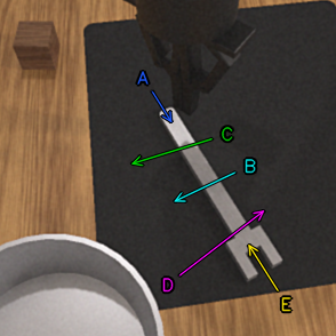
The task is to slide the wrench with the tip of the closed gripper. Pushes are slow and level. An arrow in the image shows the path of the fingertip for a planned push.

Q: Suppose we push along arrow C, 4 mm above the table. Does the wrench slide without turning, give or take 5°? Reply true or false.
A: false
